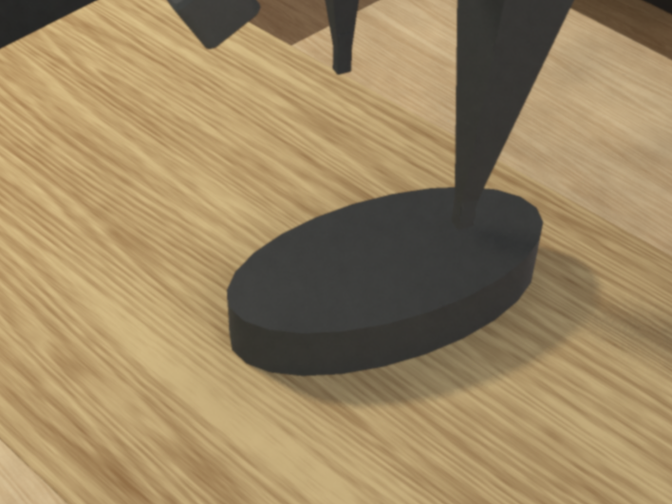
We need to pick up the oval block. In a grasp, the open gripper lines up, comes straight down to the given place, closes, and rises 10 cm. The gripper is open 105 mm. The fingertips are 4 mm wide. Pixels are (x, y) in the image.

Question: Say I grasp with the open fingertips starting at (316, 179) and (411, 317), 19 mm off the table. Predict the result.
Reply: A finger hits the oval block on the way in.
